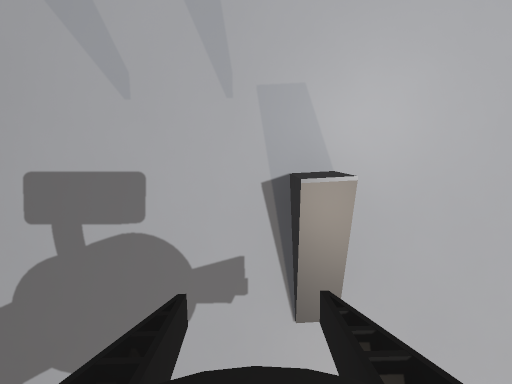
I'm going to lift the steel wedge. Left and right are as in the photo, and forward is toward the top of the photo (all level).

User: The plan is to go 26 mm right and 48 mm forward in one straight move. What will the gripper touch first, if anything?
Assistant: Nothing
